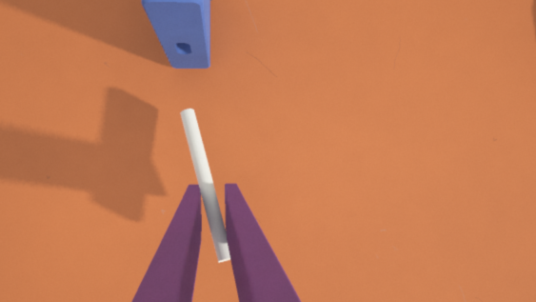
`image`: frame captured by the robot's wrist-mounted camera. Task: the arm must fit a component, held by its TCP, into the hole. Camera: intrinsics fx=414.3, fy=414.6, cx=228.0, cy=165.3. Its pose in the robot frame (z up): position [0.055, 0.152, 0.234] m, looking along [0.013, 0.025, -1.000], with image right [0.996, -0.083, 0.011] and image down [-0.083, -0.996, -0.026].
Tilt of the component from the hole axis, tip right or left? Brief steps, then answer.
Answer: Tip at (188, 115)
50 mm back along its center line: (215, 219)
If it were straight, that would be at (187, 223)
The difference has a component of 26.2 px right
At about 2.23 px/mm, that's 26.2 / 2.23 = 11.7 mm
Its tail end leans asin(11.7 / 50) = 14° that way, so its tip points left
=> Left

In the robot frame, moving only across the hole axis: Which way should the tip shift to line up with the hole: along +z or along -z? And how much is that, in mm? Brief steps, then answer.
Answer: Move right ≈ -2.2 mm, along [0.99, -0.08, -0.09]
Move farther from the camera ≈ -15.8 mm, along [-0.09, 0.01, -1.00]
z: -2.2 × -0.09 + -15.8 × -1.0 = 16.0 mm
=> +z, 16.0 mm

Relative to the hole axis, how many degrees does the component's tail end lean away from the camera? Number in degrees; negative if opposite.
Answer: -15

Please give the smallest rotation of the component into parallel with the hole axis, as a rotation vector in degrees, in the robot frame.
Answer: [14, -1, -15]

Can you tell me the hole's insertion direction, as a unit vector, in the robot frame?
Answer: [0.08, 1.00, 0.00]

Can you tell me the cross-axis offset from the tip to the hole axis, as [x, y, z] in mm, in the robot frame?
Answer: [-0.7, 0.1, 16.0]

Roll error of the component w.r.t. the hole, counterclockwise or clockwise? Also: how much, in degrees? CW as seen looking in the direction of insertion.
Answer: Clockwise, 2 degrees

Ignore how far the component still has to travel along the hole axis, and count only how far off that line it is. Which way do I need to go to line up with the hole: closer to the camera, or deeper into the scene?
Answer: Closer to the camera.

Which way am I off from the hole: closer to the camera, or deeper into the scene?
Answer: Deeper into the scene.

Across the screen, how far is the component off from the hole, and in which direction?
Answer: 2.2 mm to the right

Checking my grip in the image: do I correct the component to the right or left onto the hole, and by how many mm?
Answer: Left, 2.2 mm

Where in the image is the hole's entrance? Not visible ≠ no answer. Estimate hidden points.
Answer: (183, 48)

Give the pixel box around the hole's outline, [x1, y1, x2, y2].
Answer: [174, 42, 191, 54]

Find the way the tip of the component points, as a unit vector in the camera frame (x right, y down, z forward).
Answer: [-0.26, -0.93, 0.25]

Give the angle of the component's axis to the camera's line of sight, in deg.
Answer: 67 degrees

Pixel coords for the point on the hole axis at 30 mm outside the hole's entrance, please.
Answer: (183, 118)

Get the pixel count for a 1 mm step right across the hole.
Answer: 2.3

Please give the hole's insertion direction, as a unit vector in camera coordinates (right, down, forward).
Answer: [0.00, -1.00, 0.03]

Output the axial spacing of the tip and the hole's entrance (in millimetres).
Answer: 26.5 mm

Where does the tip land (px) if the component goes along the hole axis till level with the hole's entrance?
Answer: (188, 59)
